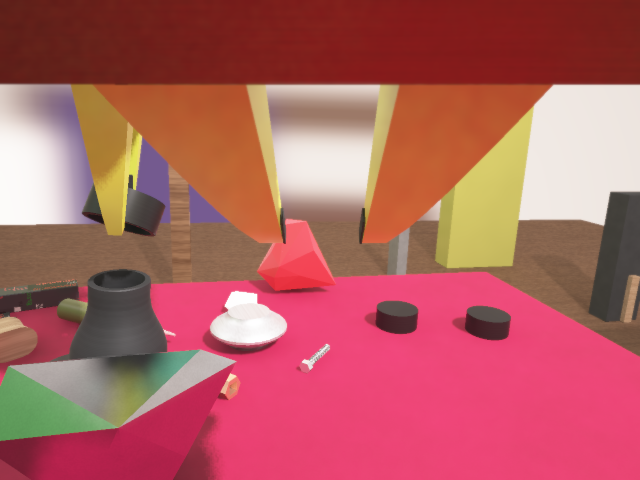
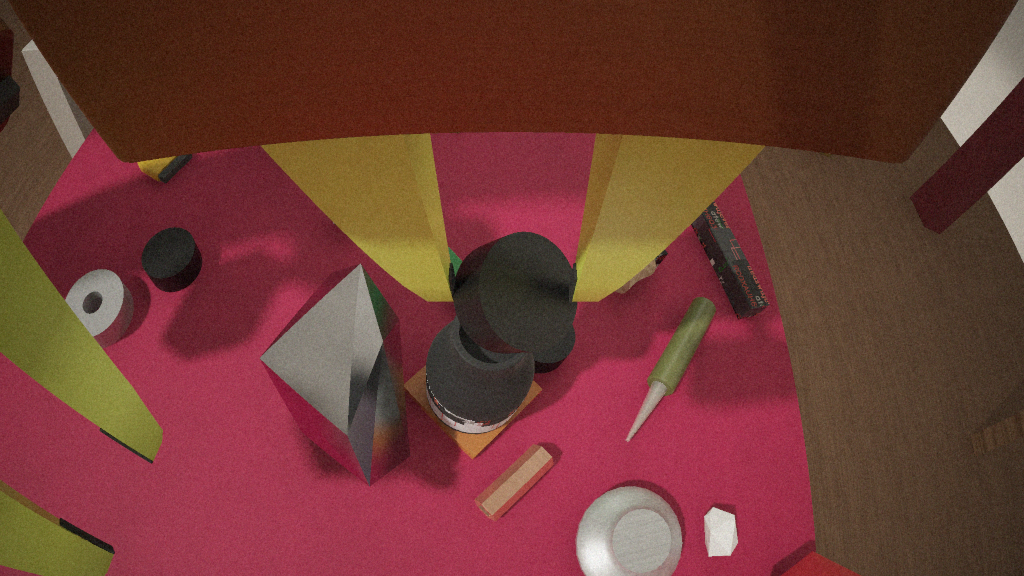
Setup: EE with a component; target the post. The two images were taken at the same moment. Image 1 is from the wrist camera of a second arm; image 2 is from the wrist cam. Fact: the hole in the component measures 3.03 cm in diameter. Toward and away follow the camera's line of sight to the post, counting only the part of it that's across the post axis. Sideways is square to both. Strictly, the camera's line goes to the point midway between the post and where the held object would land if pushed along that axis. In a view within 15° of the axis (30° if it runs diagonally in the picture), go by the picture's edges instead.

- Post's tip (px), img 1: [119, 279]
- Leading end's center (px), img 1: [119, 225]
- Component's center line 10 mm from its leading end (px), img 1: [126, 206]
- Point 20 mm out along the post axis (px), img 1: [119, 241]
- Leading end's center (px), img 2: [502, 297]
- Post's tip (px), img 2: [492, 332]
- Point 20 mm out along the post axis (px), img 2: [499, 309]
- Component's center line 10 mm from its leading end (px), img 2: [520, 293]
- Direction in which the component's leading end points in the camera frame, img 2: [-0.55, 0.13, 0.82]
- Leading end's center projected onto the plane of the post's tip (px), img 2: [491, 331]
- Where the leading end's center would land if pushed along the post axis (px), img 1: [119, 279]
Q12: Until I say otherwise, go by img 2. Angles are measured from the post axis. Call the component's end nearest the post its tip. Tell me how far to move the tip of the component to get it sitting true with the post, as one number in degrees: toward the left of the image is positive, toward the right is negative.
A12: -28°
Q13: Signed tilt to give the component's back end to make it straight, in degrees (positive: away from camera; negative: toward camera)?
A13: +9°
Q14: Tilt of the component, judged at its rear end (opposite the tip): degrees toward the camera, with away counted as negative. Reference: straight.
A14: 9°
